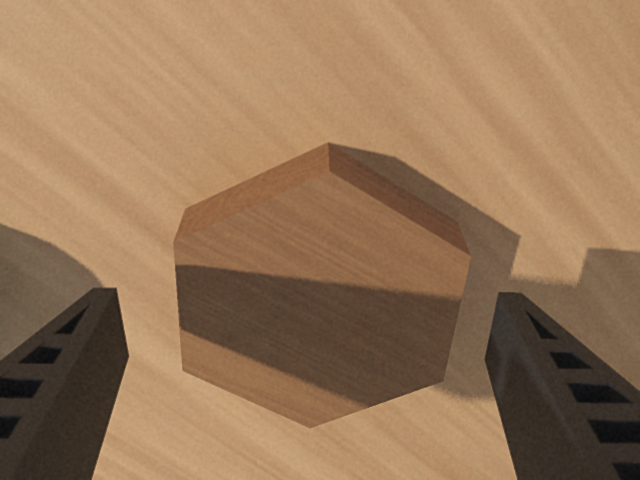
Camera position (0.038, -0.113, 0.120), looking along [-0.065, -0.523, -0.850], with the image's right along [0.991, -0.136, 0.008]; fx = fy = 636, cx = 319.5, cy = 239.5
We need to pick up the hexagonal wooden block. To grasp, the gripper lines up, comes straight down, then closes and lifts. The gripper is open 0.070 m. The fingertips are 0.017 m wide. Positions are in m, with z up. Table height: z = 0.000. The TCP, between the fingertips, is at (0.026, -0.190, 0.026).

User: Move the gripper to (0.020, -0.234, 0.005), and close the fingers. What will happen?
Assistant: It slips out as the fingers close.

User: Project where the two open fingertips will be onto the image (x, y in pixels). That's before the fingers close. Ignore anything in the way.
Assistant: (173, 409) and (448, 411)
